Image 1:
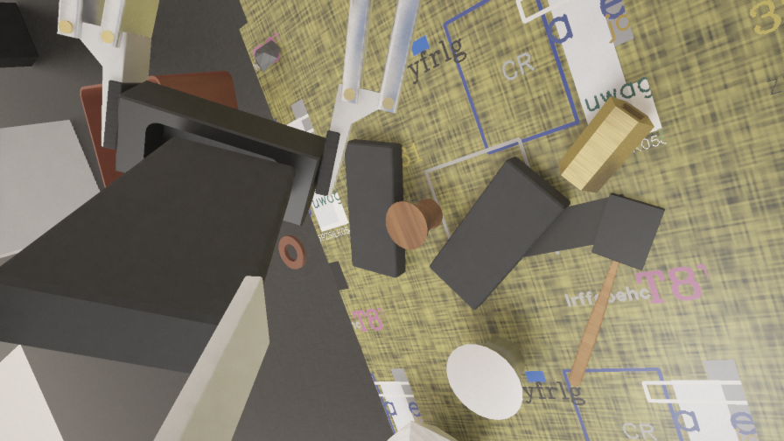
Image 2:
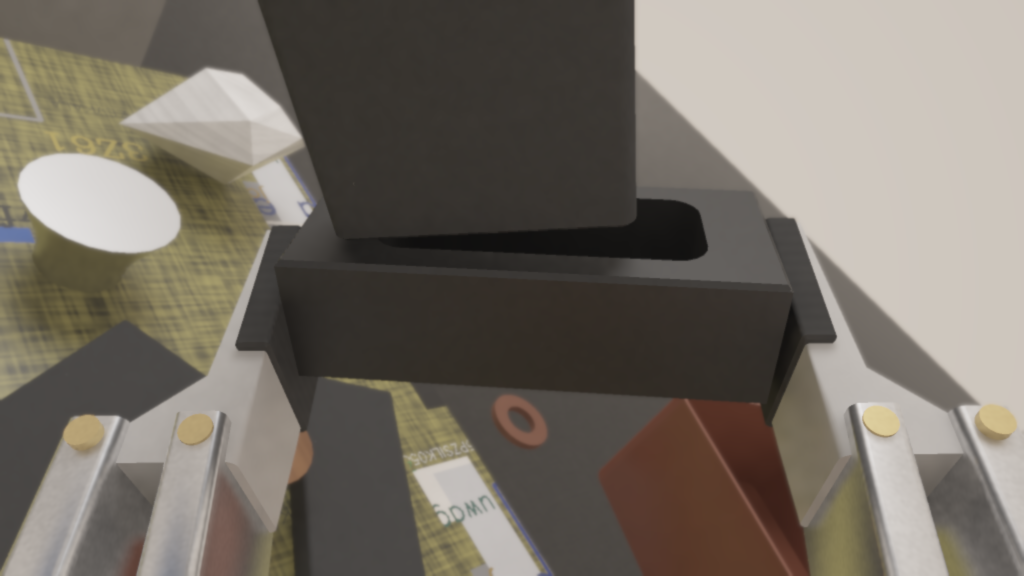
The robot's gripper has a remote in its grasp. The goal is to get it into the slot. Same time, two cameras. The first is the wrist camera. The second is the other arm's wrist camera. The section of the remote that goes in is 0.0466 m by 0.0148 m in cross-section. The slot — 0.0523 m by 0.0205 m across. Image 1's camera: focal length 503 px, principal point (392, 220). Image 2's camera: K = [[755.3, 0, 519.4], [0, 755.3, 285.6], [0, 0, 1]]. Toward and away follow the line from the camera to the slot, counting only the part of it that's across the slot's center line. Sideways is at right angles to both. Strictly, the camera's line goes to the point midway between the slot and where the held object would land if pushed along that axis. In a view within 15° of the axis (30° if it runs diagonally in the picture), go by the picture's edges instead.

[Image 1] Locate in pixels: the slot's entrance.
(212, 164)
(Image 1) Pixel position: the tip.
(232, 169)
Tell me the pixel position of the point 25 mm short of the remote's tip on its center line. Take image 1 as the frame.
(216, 191)
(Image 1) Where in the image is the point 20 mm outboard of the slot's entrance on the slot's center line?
(191, 186)
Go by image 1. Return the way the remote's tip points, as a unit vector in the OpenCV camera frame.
[-0.08, -0.39, 0.92]
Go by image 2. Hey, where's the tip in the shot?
(486, 209)
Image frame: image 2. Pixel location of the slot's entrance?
(542, 222)
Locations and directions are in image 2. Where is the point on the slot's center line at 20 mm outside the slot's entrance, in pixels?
(544, 103)
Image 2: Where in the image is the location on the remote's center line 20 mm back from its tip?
(467, 94)
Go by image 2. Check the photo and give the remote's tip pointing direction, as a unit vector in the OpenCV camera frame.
[0.11, 0.75, 0.66]
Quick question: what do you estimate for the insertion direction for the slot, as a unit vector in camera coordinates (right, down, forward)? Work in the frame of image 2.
[0.00, 0.84, 0.55]
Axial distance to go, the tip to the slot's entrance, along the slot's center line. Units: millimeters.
3 mm
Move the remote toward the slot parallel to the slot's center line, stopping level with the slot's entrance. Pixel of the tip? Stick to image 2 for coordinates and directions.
(487, 227)
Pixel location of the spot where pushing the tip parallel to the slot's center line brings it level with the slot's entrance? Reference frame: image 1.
(235, 165)
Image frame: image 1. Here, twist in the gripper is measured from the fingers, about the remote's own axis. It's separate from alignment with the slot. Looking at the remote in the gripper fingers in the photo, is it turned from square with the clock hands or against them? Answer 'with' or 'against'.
with
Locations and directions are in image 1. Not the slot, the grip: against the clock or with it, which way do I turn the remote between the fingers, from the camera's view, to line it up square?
against
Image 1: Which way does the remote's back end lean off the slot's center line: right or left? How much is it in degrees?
1° right
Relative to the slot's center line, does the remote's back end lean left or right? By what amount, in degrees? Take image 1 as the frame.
1° right
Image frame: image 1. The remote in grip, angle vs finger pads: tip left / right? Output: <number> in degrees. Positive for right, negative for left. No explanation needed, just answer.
-7
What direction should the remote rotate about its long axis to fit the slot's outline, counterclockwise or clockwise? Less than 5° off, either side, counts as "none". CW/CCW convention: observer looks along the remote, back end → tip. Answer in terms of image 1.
none
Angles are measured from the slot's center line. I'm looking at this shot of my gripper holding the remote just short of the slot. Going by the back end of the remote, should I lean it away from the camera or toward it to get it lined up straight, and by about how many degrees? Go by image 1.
Away from the camera, 10°
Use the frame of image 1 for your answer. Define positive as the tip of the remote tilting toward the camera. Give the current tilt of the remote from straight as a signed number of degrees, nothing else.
-10
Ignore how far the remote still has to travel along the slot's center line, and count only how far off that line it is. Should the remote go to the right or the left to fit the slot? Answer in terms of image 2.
It should go to the right.
